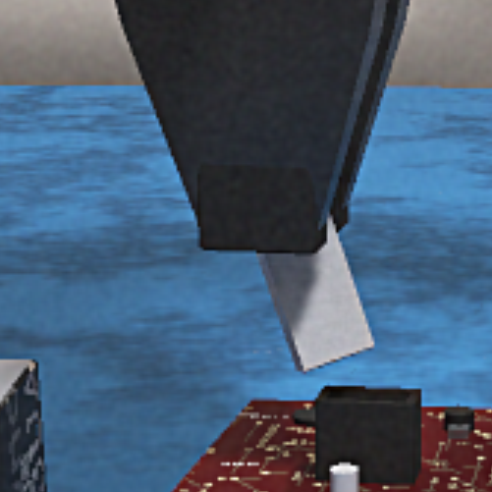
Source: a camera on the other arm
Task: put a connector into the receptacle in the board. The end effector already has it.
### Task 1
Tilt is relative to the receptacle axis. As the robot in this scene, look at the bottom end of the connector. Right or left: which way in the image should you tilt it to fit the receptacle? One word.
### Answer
left

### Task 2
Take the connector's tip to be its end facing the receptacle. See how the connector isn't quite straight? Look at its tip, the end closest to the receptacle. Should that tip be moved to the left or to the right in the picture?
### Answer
Left

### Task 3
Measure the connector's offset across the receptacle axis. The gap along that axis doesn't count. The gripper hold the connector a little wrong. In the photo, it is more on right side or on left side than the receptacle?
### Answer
Left side

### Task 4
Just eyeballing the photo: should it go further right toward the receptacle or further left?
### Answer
It should go further right.

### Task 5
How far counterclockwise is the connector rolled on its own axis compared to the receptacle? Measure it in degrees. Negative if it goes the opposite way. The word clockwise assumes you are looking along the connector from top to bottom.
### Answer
30

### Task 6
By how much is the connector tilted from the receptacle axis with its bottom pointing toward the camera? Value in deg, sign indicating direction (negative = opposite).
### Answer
10

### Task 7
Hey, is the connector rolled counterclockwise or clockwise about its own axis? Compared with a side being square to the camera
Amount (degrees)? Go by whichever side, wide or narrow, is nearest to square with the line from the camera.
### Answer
15° counterclockwise

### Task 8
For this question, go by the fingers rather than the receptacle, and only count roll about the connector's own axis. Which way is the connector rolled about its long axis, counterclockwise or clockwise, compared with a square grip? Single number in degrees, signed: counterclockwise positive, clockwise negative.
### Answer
31
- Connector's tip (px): [336, 359]
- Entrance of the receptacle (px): [368, 394]
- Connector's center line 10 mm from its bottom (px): [314, 294]
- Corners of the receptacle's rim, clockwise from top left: [332, 388], [411, 391], [406, 401], [325, 398]
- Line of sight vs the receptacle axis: 73°
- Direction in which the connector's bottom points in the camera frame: [0.30, 0.94, 0.13]
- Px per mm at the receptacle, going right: 6.9
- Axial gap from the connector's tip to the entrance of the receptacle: 5.2 mm
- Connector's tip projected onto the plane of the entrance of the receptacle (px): [336, 393]
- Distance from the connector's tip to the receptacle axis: 4.7 mm
